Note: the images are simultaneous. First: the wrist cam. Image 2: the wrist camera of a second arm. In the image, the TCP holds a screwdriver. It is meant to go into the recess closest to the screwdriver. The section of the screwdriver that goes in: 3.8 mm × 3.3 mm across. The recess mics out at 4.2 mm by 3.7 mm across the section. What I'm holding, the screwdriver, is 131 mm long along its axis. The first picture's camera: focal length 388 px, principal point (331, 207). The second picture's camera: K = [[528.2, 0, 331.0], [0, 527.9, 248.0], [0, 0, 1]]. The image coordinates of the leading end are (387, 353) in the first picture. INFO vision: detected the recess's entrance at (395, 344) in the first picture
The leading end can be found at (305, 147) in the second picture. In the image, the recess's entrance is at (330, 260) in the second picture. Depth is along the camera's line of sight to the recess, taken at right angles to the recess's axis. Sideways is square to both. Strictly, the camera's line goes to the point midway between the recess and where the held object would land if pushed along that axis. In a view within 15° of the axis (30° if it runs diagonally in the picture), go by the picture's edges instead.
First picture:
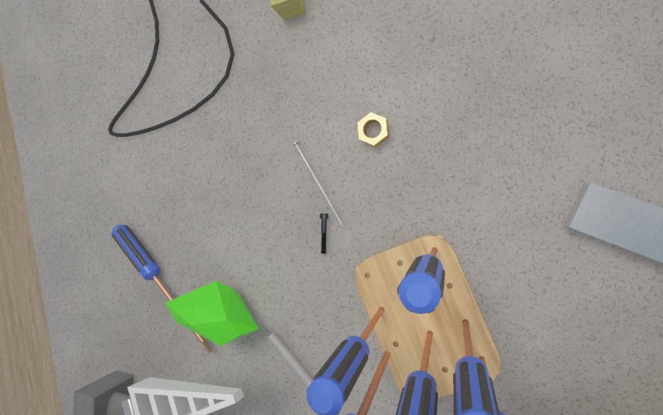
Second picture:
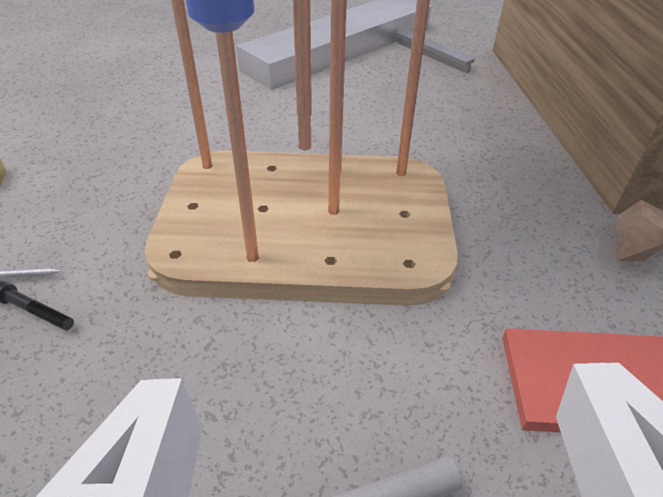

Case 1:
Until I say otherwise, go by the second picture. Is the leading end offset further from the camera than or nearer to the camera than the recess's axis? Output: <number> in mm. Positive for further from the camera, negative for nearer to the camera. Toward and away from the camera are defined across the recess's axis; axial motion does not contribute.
4.2

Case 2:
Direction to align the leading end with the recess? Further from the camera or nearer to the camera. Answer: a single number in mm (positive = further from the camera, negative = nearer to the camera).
-4.2
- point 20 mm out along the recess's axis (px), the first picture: (391, 355)
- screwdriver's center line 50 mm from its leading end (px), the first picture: (369, 395)
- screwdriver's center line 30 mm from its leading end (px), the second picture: (302, 34)
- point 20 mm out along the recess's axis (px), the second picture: (331, 211)
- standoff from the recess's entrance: 38.9 mm
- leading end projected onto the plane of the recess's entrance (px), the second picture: (307, 251)
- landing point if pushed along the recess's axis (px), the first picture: (396, 331)
